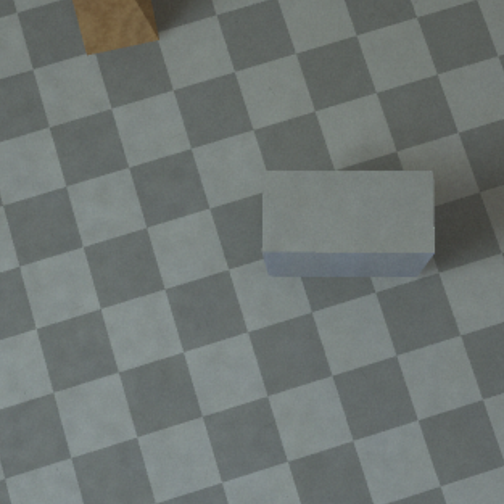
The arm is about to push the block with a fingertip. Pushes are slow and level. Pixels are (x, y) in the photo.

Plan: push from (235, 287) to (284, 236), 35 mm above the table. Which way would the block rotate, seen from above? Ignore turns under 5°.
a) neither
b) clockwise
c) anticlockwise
b
